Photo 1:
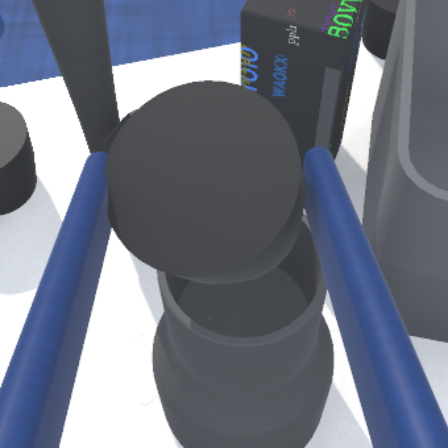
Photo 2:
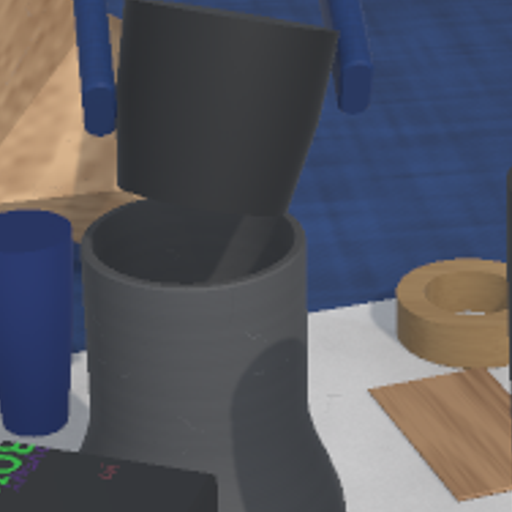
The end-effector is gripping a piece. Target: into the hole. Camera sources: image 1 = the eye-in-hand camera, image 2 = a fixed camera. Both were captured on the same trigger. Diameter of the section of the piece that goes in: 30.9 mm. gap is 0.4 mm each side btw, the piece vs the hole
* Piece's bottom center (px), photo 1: (235, 215)
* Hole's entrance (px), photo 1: (242, 261)
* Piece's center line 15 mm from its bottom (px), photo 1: (217, 195)
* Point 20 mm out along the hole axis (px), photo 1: (242, 209)
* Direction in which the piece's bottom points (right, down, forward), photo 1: [0.24, 0.35, 0.90]
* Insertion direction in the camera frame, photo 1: [0.04, 0.62, 0.78]
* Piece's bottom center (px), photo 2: (201, 198)
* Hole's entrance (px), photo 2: (192, 237)
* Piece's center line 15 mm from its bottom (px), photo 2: (217, 100)
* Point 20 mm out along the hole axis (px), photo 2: (188, 117)
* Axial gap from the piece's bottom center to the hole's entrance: 9 mm
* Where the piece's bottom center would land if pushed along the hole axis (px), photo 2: (203, 252)
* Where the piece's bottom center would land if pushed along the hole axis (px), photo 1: (235, 238)
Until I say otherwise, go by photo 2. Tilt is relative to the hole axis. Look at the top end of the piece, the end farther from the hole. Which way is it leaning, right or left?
Right
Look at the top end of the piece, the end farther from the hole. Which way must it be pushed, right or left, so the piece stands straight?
Left
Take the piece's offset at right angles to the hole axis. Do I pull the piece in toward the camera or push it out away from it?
Push it out away from the camera, 5 mm.
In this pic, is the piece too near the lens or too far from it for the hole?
Too near
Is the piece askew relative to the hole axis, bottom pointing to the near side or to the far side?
Near side
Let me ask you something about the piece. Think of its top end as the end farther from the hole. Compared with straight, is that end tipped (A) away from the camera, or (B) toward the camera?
A
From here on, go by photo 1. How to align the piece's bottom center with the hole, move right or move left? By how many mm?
1 mm right
